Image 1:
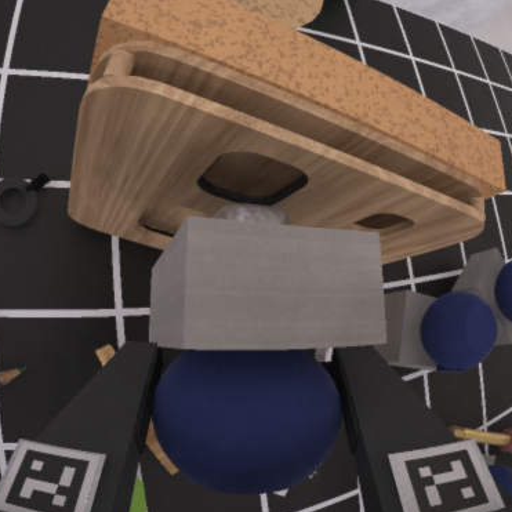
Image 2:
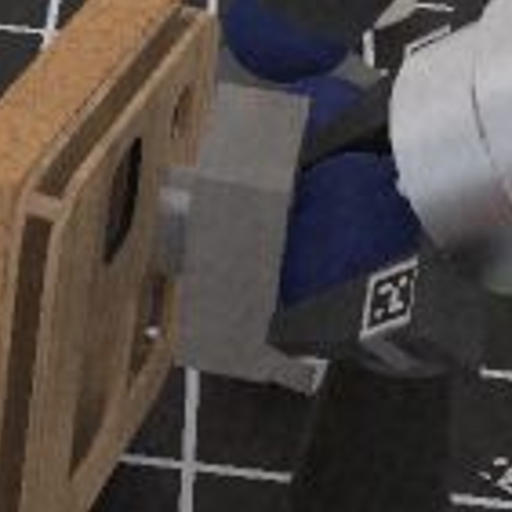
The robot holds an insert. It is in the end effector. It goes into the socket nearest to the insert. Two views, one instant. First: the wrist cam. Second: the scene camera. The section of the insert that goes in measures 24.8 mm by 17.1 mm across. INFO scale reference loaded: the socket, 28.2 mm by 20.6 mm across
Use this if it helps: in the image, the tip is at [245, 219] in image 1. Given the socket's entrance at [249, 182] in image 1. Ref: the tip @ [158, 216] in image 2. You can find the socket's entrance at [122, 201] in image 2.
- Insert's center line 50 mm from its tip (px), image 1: [245, 429]
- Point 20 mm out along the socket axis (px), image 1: [236, 260]
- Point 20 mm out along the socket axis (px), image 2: [202, 224]
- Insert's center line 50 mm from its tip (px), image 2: [369, 253]
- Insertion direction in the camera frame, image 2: [-0.94, -0.22, 0.27]
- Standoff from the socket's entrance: 9 mm
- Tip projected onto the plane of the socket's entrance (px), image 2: [123, 206]
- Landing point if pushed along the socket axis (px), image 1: [250, 186]

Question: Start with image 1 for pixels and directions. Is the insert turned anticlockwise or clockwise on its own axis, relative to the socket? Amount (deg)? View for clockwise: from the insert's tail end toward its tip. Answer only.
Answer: Anticlockwise, 6°

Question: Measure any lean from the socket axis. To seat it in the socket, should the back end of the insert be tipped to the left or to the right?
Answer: left

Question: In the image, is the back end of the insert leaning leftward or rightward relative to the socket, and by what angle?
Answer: Rightward, 9°

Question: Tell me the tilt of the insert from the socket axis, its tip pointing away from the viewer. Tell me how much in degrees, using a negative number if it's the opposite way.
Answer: -2

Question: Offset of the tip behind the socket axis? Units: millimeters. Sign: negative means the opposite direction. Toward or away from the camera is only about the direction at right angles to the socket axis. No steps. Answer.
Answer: +2

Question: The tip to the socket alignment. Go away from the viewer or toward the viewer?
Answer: Toward

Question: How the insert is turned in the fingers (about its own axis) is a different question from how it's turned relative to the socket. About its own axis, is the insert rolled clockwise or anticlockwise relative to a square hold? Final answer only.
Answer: Clockwise
